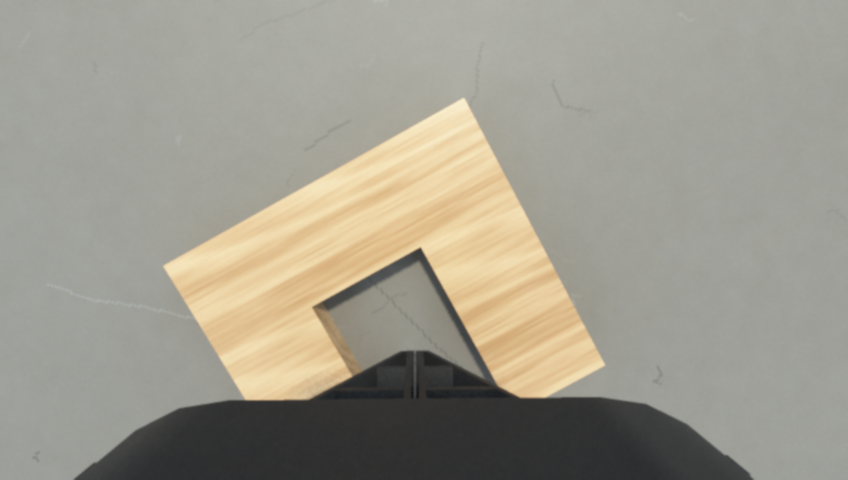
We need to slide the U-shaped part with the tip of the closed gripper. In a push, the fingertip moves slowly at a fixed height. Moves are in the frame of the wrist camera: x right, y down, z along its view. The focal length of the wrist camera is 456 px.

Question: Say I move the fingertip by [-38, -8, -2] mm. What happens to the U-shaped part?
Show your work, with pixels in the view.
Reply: The push goes from [415, 367] to [283, 341].
In the view, it goes mostly left.
The center of mass is at [381, 297].
The push's line passes below the center of mass.
Pushing left, below the center of mass, turns it clockwise.
Answer: It slides, and turns clockwise by about 25° (seen from above).

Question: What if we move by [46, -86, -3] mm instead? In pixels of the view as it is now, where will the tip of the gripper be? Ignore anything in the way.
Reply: [576, 71]
